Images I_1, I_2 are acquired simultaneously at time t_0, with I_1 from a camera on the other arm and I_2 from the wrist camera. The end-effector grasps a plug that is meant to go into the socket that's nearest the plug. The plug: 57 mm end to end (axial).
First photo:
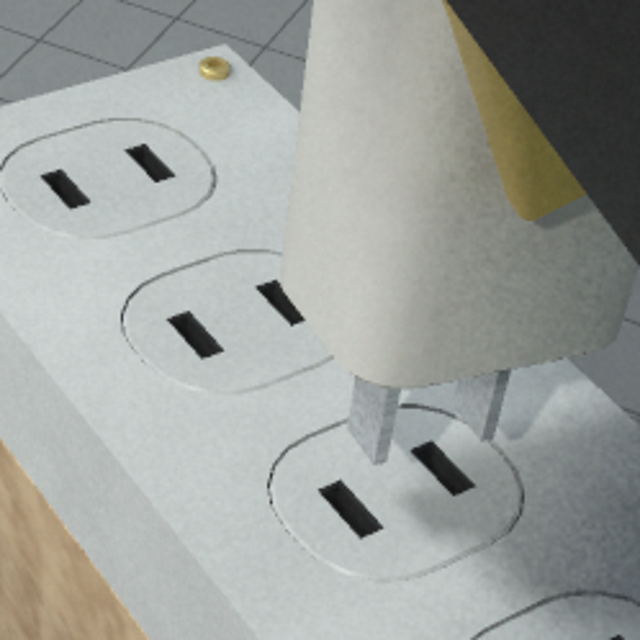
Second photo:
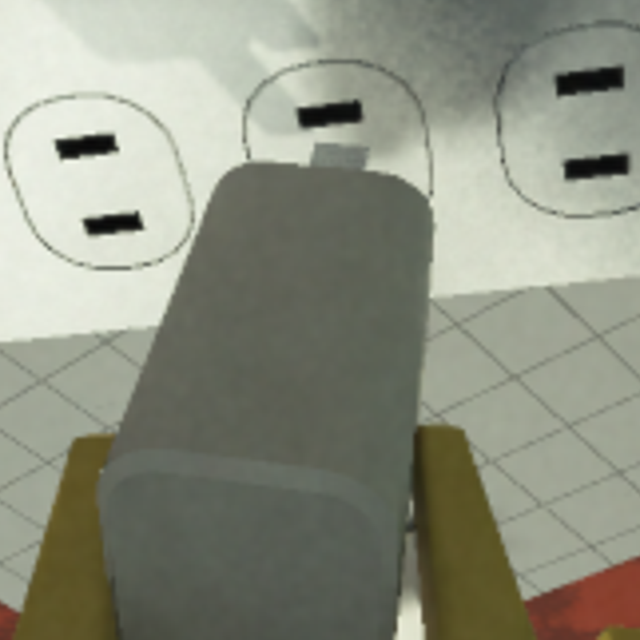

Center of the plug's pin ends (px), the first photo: [419, 436]
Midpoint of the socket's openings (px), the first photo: [397, 488]
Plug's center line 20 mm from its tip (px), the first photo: [454, 274]
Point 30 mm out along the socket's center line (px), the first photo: [451, 273]
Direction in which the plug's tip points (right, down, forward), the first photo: [-0.08, 0.73, 0.68]
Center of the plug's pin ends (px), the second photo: [341, 192]
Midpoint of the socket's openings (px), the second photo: [338, 156]
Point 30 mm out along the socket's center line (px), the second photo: [330, 324]
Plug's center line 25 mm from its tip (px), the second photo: [308, 333]
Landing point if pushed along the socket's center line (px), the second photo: [343, 151]
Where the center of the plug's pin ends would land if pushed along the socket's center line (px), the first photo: [405, 490]
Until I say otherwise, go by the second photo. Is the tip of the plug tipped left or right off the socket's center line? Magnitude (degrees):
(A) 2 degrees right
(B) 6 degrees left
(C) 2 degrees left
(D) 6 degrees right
D
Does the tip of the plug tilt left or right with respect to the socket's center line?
Right
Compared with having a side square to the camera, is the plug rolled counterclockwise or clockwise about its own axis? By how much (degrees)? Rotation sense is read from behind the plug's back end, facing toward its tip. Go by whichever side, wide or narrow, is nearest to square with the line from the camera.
10 degrees counterclockwise
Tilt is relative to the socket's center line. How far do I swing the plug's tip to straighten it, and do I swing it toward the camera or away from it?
2°, toward the camera
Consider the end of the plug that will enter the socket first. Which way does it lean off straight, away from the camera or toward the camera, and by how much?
Away from the camera, 2°
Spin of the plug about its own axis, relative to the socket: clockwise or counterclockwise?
Clockwise
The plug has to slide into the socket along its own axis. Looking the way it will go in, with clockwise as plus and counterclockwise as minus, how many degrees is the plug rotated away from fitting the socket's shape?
+11°
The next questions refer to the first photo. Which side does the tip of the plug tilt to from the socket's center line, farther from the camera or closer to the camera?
Closer
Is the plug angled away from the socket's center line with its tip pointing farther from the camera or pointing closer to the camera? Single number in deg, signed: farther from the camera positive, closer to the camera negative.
-6
